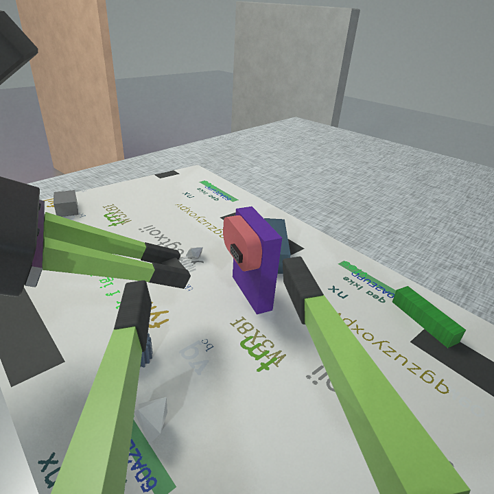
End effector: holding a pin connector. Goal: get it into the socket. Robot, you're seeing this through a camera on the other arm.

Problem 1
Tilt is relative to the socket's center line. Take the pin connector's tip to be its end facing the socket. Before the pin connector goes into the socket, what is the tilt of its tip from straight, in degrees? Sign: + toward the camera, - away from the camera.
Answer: -6°
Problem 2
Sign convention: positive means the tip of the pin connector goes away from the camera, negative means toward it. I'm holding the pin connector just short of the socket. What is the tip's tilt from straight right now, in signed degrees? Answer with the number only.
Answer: 6
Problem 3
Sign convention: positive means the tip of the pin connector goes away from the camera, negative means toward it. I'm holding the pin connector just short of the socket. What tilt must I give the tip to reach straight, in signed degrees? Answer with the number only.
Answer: -6
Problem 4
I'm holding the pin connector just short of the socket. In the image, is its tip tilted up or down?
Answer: Up
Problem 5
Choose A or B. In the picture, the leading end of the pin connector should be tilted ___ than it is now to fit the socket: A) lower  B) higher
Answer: A
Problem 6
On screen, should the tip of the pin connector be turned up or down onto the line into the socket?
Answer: down
